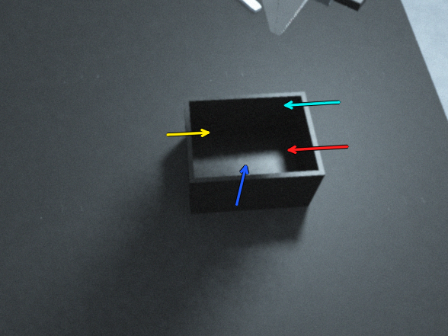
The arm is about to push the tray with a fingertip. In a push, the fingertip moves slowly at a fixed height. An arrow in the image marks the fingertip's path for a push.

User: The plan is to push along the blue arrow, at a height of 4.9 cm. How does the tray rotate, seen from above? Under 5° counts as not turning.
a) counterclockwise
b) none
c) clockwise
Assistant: b

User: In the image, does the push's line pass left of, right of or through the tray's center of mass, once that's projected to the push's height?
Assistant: Through it

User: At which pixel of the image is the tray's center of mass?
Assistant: (246, 156)

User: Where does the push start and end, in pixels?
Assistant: From (236, 204) to (245, 166)
